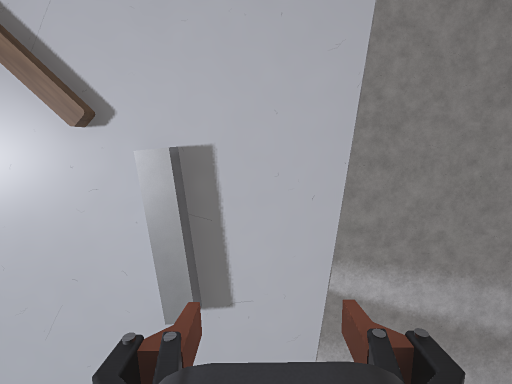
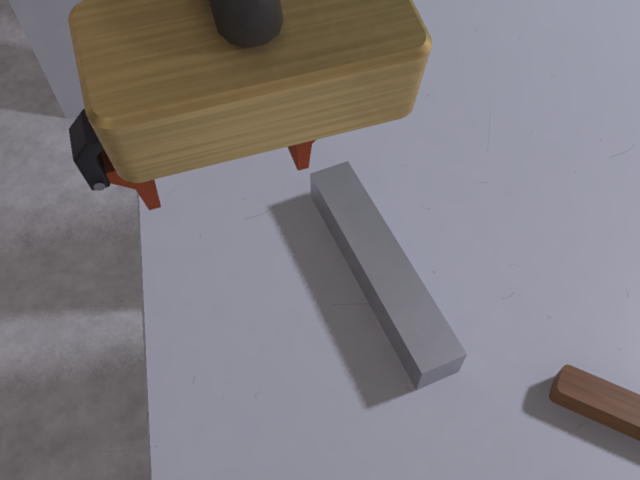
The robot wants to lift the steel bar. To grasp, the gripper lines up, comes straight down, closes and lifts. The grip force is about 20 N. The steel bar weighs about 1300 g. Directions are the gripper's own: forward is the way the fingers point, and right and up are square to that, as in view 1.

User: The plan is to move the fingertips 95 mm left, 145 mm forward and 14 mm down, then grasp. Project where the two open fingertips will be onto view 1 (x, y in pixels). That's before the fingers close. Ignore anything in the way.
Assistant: [137, 239] and [202, 237]

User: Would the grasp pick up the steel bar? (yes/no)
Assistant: yes
